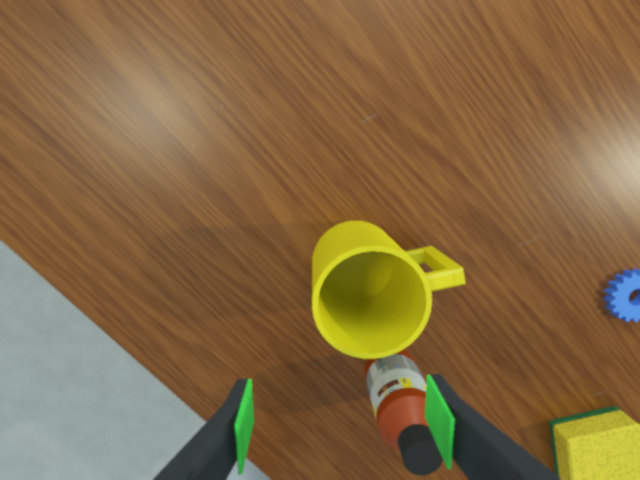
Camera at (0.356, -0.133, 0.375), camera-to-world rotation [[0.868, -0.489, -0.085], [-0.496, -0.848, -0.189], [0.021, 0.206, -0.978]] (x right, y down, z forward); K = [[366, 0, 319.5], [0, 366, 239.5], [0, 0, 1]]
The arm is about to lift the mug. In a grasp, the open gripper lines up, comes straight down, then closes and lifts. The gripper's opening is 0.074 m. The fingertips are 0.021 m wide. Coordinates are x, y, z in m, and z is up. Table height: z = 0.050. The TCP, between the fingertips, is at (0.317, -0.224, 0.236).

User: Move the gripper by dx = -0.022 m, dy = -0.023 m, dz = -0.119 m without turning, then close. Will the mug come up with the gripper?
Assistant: No
